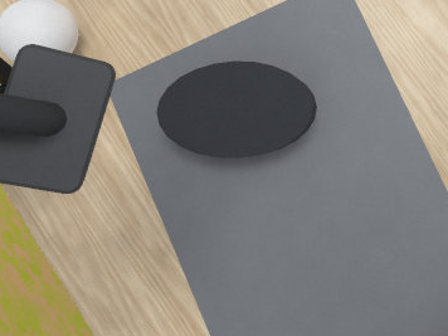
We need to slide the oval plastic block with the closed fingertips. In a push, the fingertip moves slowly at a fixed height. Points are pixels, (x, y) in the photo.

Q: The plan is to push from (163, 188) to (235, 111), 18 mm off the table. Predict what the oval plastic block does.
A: It slides along with almost no turn.
